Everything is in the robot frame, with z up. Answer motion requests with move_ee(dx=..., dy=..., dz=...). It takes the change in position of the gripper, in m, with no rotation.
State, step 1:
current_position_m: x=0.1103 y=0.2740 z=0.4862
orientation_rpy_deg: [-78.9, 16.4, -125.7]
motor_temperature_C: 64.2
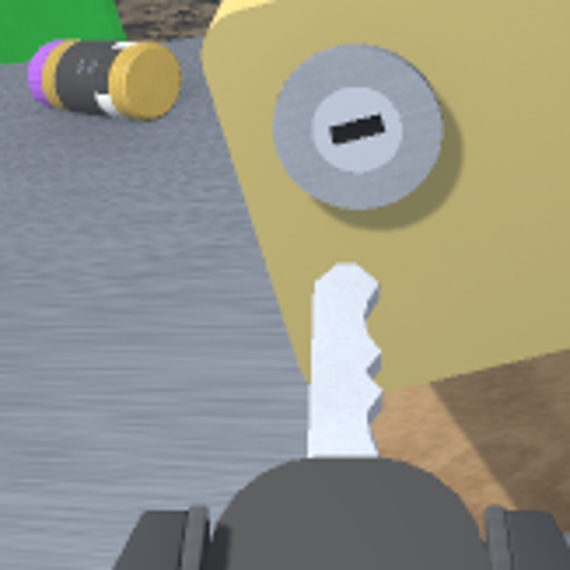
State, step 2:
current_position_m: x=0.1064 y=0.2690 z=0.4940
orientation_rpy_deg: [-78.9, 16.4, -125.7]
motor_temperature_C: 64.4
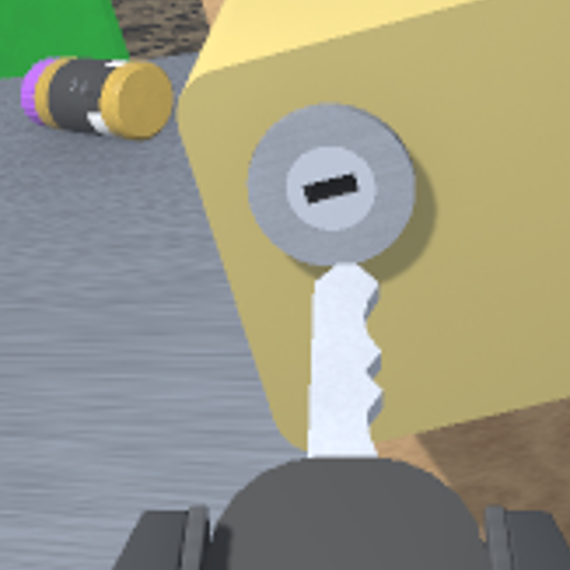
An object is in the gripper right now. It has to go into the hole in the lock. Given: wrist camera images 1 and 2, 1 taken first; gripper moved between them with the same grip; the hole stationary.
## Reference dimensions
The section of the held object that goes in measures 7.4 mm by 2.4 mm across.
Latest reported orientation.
[-78.9, 16.4, -125.7]

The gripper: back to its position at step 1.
move_ee(dx=0.0039, dy=0.0050, dz=-0.0078)

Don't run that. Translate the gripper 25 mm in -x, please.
move_ee(dx=-0.0250, dy=0.0000, dz=0.0000)
